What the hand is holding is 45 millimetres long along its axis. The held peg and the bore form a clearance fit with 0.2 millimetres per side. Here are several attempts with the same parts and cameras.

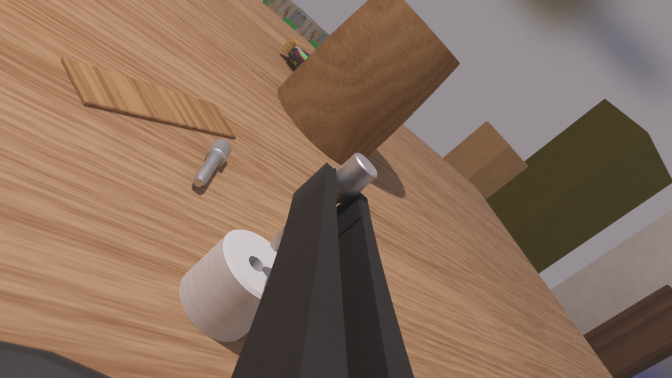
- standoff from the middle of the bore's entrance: 10.2 mm

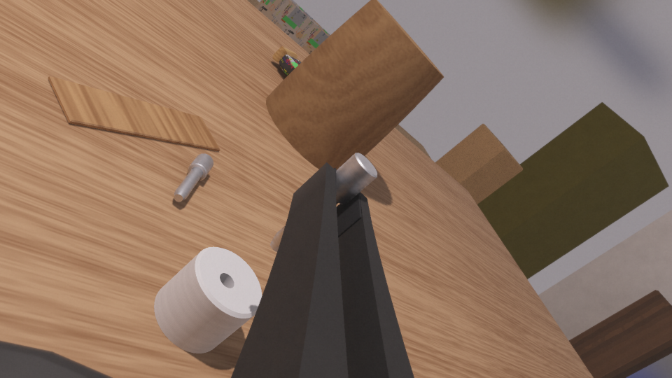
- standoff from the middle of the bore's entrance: 27.8 mm

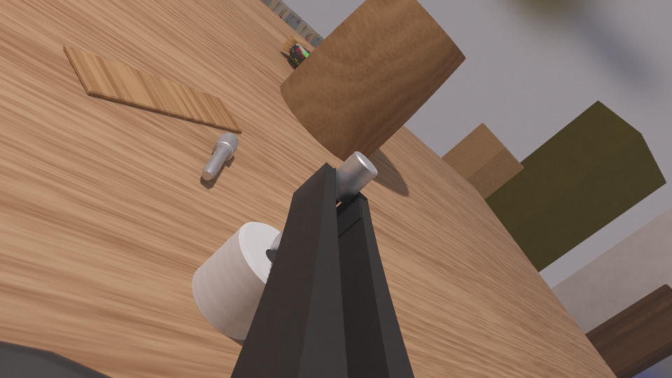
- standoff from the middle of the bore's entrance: 0.3 mm
